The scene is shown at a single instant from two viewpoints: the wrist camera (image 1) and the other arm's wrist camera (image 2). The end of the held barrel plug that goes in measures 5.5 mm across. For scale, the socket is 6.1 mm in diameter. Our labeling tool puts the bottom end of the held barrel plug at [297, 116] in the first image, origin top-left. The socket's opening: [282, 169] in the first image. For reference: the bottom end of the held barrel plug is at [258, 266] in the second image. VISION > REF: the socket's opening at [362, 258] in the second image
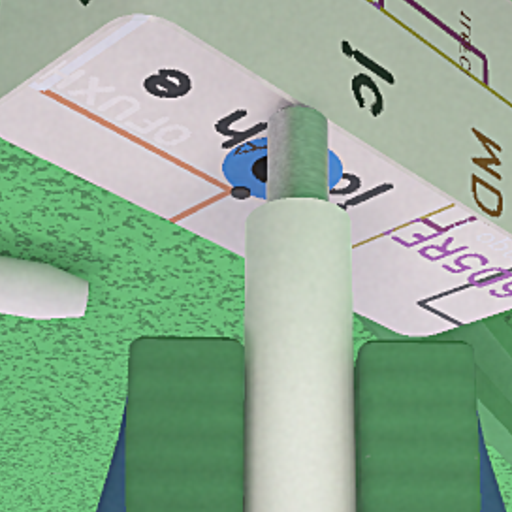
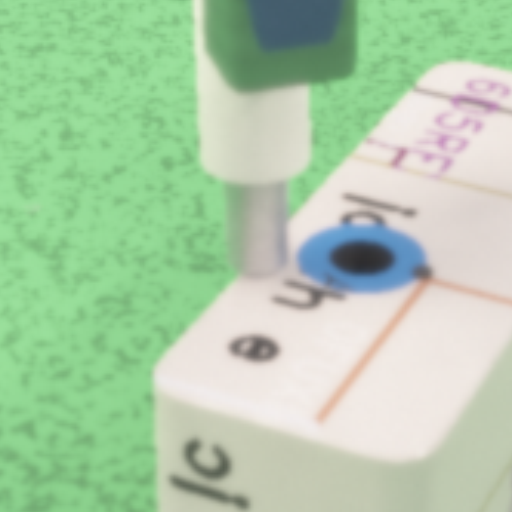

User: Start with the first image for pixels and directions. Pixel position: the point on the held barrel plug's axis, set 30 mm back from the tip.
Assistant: [298, 428]

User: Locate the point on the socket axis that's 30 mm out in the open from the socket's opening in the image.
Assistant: [270, 462]

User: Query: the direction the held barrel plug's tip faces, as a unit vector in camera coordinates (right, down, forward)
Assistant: [0.01, -0.95, 0.31]

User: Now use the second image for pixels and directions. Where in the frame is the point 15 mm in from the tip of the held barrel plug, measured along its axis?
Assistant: [254, 116]

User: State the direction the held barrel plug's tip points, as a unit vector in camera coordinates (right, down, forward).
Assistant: [-0.02, 0.86, 0.52]

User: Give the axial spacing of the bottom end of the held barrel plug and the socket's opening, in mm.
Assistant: 0.2 mm

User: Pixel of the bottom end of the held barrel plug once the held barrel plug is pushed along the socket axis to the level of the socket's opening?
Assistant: [257, 268]

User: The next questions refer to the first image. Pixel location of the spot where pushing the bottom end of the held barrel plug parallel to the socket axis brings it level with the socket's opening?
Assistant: [297, 114]

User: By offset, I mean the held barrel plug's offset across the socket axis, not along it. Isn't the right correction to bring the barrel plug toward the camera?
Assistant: No

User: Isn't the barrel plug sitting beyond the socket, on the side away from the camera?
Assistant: No

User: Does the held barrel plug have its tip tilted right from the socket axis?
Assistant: No

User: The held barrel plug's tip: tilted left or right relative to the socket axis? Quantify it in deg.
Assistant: Left, 2°

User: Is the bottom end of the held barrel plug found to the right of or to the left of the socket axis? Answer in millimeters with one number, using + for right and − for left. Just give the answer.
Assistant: 1.2

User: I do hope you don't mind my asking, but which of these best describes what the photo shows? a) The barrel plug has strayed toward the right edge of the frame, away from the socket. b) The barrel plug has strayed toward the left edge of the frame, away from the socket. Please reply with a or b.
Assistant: a
